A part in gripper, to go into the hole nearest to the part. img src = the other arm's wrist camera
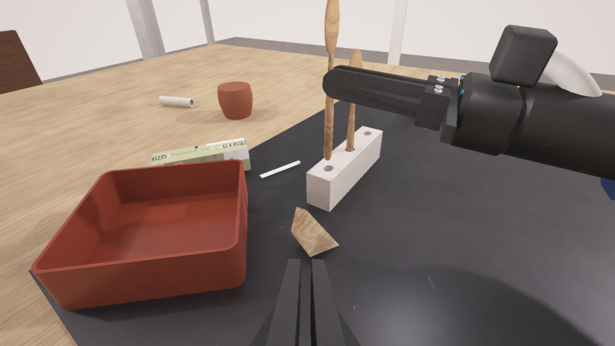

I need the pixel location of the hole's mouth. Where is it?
(328, 168)
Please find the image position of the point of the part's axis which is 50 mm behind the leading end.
(329, 108)
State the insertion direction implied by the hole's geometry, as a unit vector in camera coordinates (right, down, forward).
[0.02, 0.83, 0.55]
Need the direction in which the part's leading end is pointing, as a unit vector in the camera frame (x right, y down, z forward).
[0.01, 0.82, 0.58]
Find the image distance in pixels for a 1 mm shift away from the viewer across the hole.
0.6
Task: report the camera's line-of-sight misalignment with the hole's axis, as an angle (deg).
57°
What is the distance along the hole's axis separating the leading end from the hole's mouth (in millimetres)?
11.2 mm
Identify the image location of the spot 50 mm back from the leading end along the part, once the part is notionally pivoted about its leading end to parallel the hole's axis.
(328, 107)
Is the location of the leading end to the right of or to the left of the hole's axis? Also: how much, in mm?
Left, 0.8 mm
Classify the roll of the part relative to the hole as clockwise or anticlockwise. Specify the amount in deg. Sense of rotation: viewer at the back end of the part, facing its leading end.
Unclear from this view: somewhere between 4° anticlockwise and 50° anticlockwise. I'd look again from closer, or from another side.
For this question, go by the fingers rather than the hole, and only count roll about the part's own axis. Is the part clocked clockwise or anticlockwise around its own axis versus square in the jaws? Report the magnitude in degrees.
Unclear from this view: probably between 21° clockwise and 24° anticlockwise. A closer look or another angle would help.
